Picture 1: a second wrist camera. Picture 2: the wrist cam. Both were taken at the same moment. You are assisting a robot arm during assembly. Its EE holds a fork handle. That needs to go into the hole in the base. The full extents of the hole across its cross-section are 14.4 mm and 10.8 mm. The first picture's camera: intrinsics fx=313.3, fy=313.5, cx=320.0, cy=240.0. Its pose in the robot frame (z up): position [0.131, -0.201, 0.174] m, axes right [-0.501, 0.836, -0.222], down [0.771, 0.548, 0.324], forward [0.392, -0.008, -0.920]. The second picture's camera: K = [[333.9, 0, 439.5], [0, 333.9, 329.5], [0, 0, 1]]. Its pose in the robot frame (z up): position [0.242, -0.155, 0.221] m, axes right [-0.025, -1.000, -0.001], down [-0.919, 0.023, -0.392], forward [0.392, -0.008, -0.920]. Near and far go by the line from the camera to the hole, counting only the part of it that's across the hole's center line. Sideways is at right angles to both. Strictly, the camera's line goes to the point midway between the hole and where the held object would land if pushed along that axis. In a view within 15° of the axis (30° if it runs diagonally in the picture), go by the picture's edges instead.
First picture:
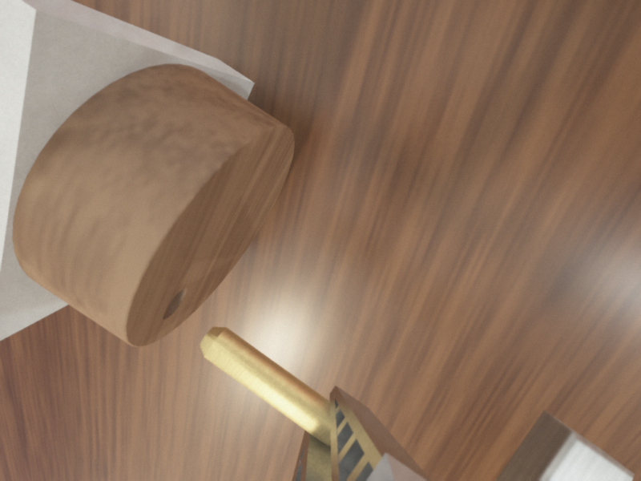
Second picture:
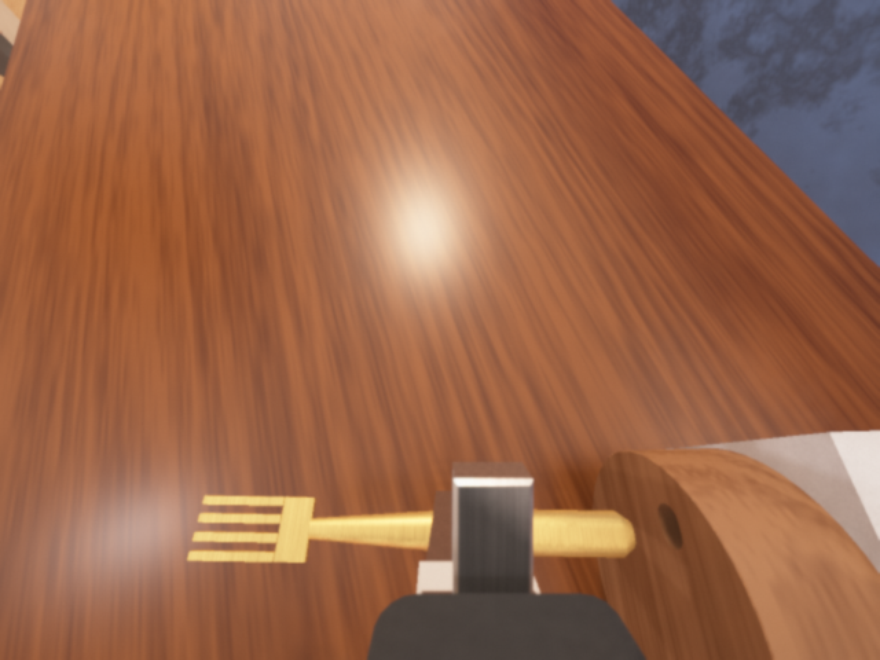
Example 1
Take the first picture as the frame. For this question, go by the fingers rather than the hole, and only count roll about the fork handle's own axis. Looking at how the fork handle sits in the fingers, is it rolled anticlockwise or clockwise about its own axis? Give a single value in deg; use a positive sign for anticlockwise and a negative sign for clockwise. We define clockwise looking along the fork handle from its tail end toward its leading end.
+24

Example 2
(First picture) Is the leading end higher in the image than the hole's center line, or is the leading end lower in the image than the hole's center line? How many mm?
lower, 3 mm

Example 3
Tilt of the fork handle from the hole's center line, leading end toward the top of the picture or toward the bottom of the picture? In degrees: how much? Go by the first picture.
up, 2 deg

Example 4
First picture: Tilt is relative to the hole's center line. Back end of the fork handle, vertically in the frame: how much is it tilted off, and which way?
2°, down

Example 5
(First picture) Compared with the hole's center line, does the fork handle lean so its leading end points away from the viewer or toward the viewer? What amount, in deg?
toward, 1 deg

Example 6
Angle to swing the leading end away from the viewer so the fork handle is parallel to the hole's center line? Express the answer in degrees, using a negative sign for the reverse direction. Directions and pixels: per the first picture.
+1

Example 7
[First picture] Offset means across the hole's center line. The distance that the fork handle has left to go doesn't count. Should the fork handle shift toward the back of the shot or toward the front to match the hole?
Toward the back

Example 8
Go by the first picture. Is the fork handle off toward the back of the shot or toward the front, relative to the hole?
Toward the front
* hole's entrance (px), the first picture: (175, 303)
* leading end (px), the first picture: (206, 335)
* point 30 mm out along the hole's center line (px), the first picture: (241, 347)
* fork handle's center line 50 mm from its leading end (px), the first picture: (320, 417)
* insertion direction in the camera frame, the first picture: [-0.84, -0.55, 0.01]
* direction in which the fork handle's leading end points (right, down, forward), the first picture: [-0.81, -0.58, 0.00]
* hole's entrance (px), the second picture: (669, 526)
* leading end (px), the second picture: (629, 533)
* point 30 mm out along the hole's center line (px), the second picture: (584, 528)
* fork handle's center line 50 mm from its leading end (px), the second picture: (481, 531)
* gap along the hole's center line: 17 mm
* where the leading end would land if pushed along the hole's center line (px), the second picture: (680, 532)
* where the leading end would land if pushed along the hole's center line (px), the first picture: (166, 309)

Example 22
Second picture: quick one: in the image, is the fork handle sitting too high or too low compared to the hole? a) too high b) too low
b

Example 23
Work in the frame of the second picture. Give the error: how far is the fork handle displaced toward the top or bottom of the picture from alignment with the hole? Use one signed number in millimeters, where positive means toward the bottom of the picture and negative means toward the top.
+2 mm
